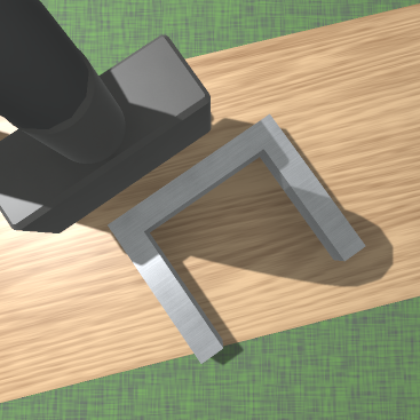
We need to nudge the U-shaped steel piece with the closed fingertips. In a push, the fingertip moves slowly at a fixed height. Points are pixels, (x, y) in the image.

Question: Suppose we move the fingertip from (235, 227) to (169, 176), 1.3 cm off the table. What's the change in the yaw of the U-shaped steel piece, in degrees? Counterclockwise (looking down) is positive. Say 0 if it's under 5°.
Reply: 0
